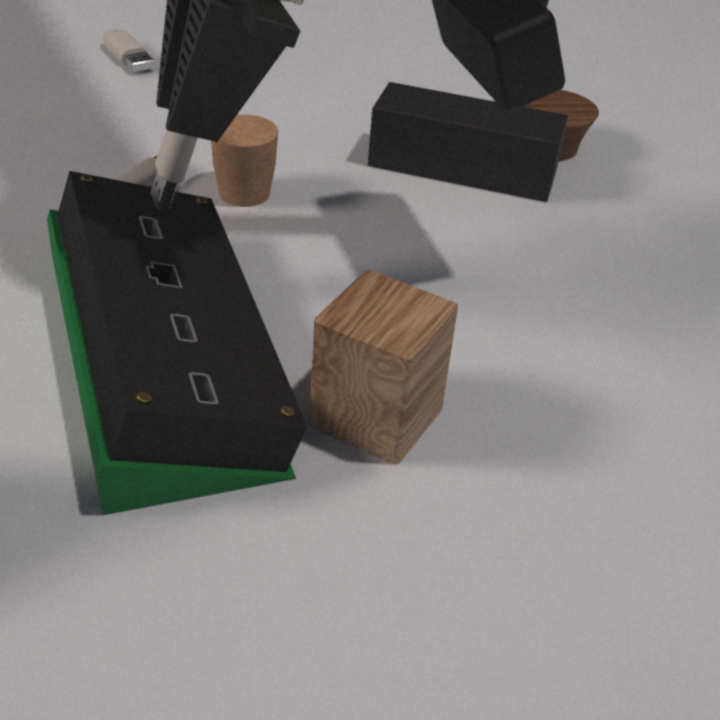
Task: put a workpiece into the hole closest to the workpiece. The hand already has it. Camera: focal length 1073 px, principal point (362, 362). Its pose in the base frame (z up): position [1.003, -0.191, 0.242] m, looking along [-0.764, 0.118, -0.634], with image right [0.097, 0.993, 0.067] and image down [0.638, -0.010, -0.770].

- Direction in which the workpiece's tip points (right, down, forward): [-0.37, 0.78, 0.50]
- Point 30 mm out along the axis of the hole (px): (174, 154)
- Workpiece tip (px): (159, 202)
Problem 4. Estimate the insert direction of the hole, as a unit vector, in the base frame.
[0.07, -0.32, -0.94]
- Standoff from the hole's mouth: 11 mm
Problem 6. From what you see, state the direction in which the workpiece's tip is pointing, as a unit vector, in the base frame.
[0.08, -0.32, -0.94]
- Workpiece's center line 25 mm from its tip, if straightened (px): (179, 140)
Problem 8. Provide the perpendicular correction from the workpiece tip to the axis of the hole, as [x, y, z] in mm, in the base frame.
[0.1, -0.1, 0.0]
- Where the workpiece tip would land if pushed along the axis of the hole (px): (150, 227)
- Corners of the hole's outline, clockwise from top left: (141, 217), (154, 219), (160, 238), (147, 235)
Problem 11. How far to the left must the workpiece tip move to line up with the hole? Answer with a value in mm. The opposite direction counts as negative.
0
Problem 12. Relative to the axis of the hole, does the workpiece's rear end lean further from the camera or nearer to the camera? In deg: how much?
Further, 0.1°
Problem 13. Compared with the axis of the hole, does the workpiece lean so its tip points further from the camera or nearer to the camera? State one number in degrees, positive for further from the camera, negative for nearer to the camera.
-0.1
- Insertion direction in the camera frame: [-0.38, 0.78, 0.51]
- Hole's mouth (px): (150, 227)
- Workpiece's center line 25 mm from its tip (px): (179, 139)
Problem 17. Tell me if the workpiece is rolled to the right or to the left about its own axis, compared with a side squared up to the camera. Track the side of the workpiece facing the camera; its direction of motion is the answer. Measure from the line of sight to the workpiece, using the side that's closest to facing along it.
Right
